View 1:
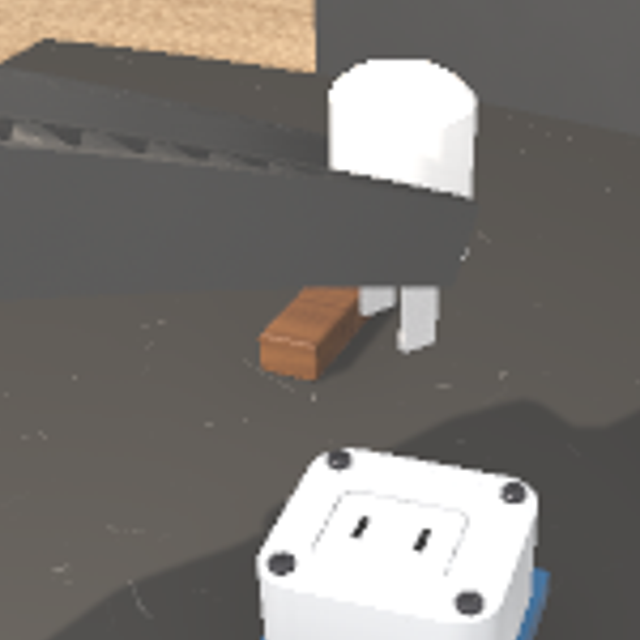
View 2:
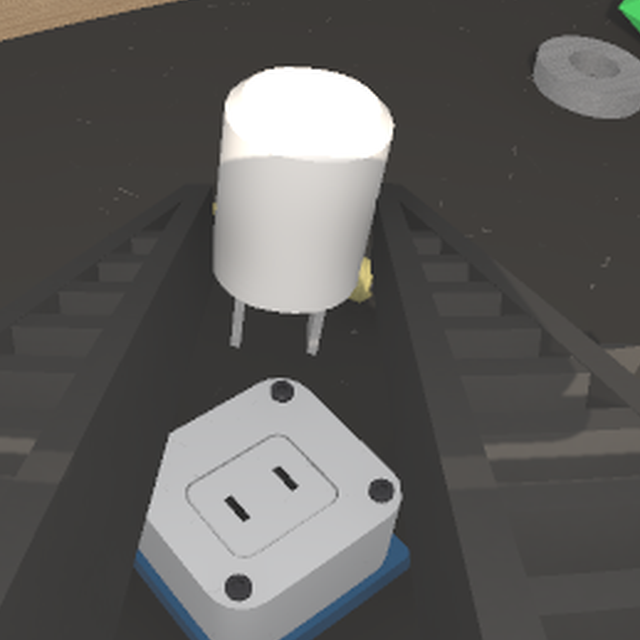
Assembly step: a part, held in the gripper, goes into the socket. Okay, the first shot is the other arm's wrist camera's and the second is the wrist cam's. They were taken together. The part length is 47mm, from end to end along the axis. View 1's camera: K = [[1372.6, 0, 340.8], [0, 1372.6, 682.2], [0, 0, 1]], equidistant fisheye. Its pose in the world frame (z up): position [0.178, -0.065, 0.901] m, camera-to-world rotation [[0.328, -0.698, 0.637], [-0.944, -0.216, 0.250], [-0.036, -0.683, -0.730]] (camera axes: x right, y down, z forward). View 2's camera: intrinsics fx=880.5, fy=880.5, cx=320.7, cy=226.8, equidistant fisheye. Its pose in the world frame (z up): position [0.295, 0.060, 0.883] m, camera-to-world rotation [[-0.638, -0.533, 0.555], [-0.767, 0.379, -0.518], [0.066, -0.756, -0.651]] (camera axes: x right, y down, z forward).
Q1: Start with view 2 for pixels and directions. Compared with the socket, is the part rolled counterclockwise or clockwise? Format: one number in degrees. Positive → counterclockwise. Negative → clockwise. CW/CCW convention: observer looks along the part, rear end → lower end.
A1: -39.8

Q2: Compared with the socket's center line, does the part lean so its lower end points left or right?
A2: Left

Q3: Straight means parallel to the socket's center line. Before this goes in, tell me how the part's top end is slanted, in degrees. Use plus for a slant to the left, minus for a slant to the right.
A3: -4.4°

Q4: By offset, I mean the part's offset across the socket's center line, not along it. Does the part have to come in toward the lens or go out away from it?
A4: in

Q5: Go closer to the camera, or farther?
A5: Closer.

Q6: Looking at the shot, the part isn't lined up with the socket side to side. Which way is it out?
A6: Right

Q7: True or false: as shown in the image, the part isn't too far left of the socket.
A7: True
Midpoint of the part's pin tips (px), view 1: (397, 328)
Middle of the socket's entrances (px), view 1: (391, 533)
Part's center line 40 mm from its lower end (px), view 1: (402, 124)
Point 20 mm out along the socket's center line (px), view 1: (390, 452)
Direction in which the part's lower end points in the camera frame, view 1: [0.00, 0.63, 0.78]
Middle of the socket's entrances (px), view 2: (261, 493)
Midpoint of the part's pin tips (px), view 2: (274, 337)
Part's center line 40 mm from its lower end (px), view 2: (304, 145)
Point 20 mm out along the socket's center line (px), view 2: (263, 438)
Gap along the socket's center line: 48 mm
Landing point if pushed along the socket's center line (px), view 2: (268, 489)
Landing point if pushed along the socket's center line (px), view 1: (399, 535)

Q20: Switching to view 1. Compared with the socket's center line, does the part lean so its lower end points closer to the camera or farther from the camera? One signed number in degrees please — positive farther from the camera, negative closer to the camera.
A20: 3.9

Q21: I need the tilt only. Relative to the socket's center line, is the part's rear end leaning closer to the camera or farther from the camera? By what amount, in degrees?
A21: Closer, 3.9 degrees
